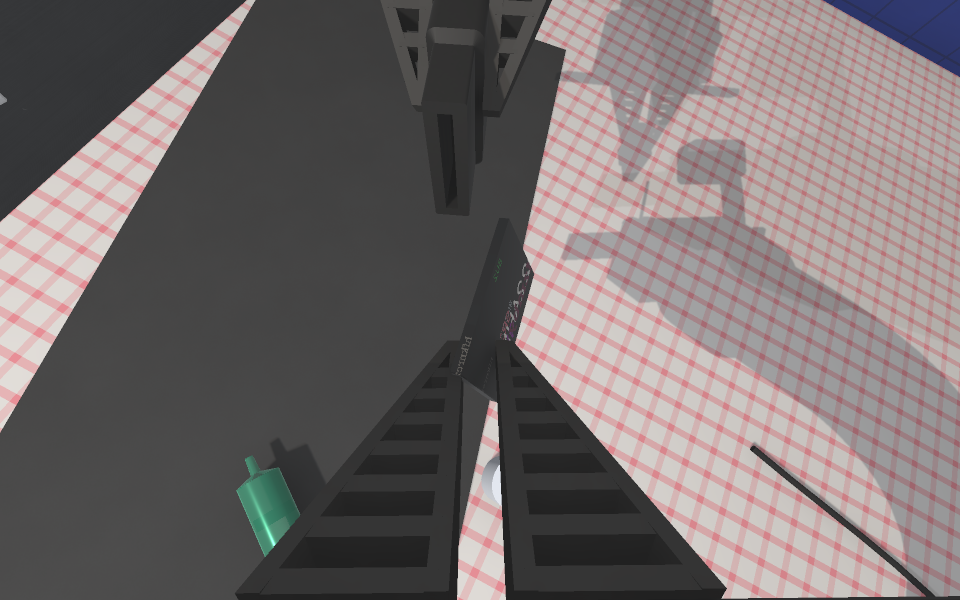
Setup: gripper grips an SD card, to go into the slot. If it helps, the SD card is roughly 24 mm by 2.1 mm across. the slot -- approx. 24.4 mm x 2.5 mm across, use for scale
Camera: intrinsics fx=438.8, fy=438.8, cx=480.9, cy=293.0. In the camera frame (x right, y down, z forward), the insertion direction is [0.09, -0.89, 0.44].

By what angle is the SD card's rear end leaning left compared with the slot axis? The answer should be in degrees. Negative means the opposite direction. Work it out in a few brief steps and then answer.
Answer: Leading end at [518, 247]
30 mm back along its center line: [479, 379]
If it were straight, that would be at [511, 382]
The difference has a component of 30.5 px left
At about 5.17 px/mm, that's 30.5 / 5.17 = 5.9 mm
Its rear end leans asin(5.9 / 30) = 11° that way, so its leading end points right
So: 11
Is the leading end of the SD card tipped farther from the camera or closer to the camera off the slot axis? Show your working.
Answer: If it were straight, the SD card would be seen about 58° from end-on
It's seen about 64° from end-on
Its rear end leans 64 - 58 = 6° farther from the camera, so its leading end points closer to the camera
So: closer
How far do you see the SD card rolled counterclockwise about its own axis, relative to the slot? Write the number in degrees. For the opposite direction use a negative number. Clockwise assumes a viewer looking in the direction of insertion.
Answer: 18
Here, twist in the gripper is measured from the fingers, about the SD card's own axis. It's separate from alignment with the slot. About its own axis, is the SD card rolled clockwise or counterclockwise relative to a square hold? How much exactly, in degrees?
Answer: counterclockwise, 19°
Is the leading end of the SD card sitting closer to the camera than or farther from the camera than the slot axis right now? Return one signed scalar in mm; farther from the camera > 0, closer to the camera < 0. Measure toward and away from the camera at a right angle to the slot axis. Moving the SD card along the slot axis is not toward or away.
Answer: 19.1
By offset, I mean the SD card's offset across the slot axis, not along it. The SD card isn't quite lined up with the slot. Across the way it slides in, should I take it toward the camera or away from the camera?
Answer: toward
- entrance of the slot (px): [448, 167]
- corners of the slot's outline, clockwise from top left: [436, 113], [452, 114], [458, 208], [446, 207]
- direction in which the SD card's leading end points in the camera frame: [0.28, -0.90, 0.33]
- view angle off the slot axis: 49°
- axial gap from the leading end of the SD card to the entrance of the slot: 3.7 mm
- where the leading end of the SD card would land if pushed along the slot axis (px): [519, 233]
